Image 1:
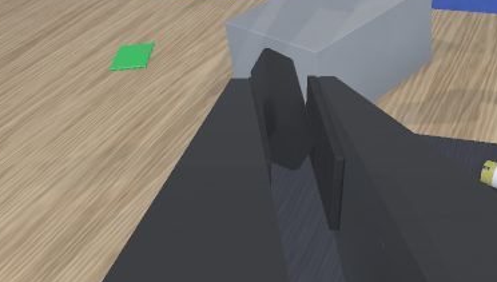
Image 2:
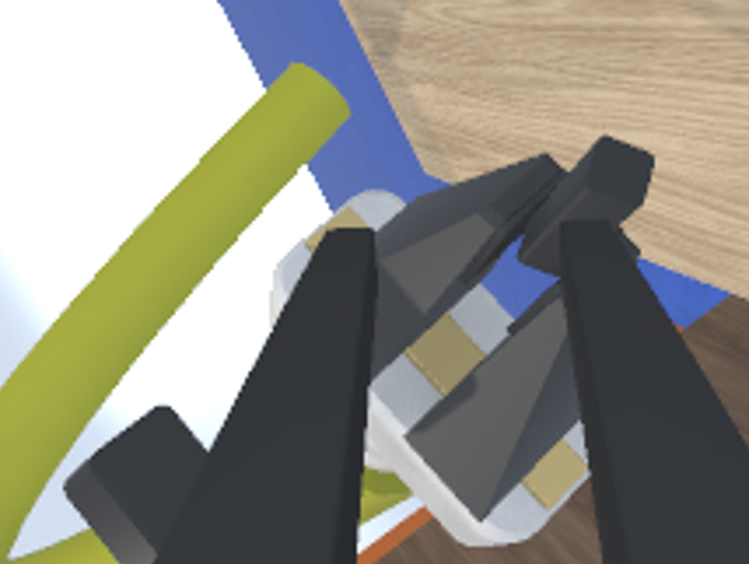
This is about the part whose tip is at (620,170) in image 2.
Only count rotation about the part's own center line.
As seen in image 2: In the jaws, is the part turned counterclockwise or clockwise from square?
counterclockwise
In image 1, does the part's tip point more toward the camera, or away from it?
away
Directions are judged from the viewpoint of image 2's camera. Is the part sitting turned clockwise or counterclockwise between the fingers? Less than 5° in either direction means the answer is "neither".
counterclockwise
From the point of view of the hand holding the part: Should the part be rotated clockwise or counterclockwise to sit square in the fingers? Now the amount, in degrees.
counterclockwise, 28°
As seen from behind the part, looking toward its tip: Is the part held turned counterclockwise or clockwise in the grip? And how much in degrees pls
clockwise, 28°
